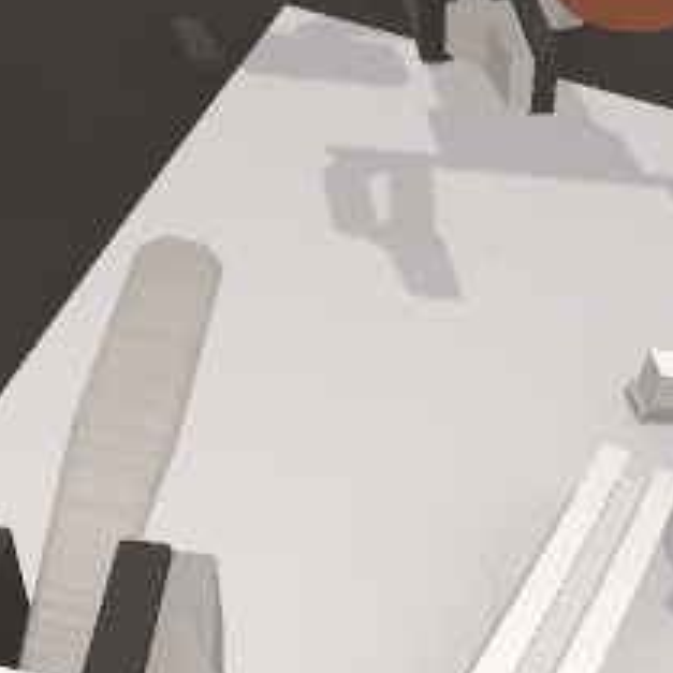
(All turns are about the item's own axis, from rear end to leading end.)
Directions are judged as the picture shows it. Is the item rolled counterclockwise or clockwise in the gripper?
clockwise

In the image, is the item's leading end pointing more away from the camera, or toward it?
away

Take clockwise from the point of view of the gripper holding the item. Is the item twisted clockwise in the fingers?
yes
